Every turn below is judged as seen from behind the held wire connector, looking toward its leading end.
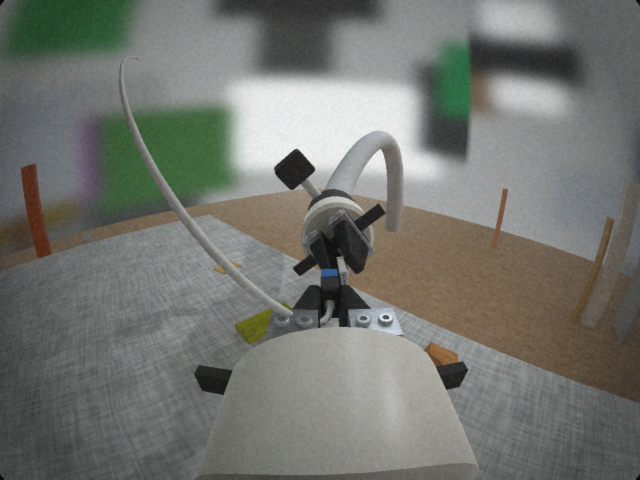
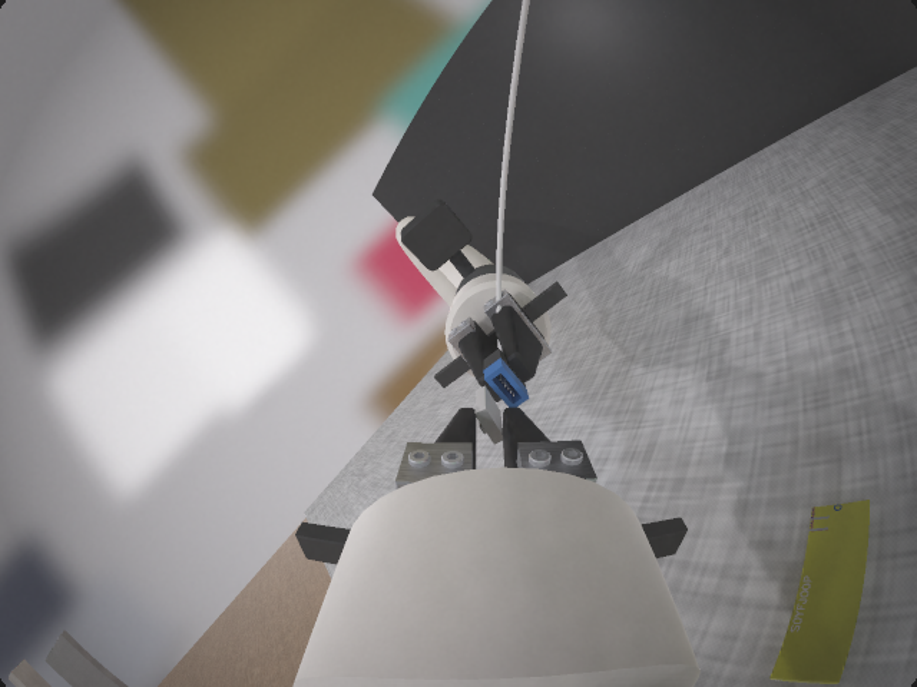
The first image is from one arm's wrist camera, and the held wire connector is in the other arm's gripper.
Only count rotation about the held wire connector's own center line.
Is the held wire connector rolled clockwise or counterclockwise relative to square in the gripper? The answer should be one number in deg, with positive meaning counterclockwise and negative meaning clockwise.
28
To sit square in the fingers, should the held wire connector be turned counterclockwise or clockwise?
clockwise
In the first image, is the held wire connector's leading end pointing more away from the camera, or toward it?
toward
